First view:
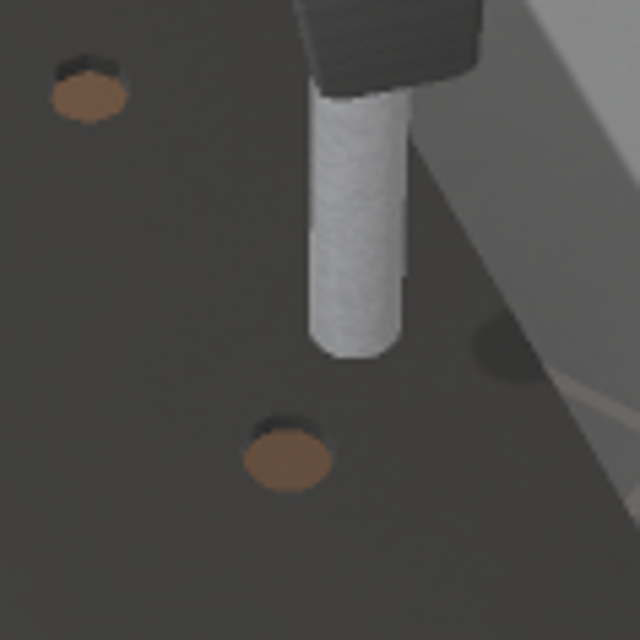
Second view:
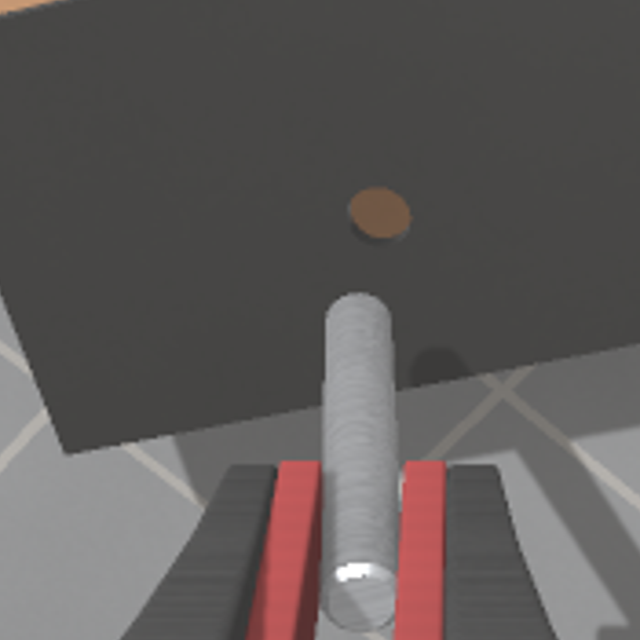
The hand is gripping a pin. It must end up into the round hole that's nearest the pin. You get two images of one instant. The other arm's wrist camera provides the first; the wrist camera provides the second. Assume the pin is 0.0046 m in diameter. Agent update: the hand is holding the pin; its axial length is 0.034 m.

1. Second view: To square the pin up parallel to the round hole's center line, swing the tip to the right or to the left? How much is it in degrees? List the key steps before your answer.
Tip at (358, 319)
30 mm back along its center line: (361, 564)
If it were straight, that would be at (279, 561)
The difference has a component of 79.5 px to the right
At about 17.82 px/mm, that's 79.5 / 17.82 = 4.5 mm
Its tail end leans asin(4.5 / 30) = 9° that way, so its tip points to the left
Answer: right, 9 deg

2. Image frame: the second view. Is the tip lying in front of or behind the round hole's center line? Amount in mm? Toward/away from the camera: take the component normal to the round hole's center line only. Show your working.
The second view: tip at (358, 319), round hole at (378, 217)
The first view: tip at (354, 331), round hole at (288, 452)
Let g be the gap along the axis, d the offset away from the second view's camera, and s the offset to the right in the second view
s ≈ 1.0 mm
In the second view it looks 7.2 mm out along the axis: 0.43 g + 0.9 d - 0.01 s = 7.2
In the first view it looks 6.2 mm out along the axis: 0.53 g - 0.09 d + 0.85 s = 6.2
Solving: g = 10.6 mm, d = 2.9 mm
Answer: behind, 2.9 mm
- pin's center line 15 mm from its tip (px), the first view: (359, 118)
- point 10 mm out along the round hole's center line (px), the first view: (293, 347)
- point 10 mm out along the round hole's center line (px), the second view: (358, 275)
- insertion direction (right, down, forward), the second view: [0.10, -0.41, 0.91]
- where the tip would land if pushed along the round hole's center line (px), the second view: (379, 255)
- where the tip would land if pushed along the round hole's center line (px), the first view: (347, 443)

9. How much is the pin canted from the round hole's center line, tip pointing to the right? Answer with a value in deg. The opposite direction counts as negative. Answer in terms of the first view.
2
